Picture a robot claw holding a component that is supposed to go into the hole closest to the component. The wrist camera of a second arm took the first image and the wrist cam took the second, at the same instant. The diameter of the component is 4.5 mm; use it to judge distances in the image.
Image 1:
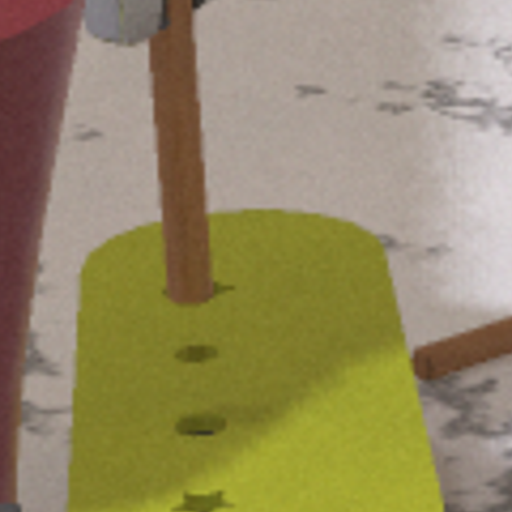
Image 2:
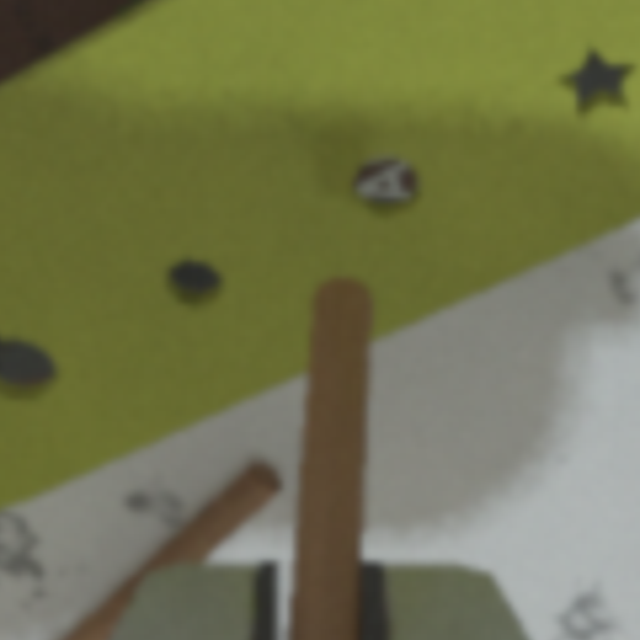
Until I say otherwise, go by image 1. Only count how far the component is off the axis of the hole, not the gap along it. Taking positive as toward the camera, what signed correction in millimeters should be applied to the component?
+3.5 mm
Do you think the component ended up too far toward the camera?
No
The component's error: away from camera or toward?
Away from the camera.
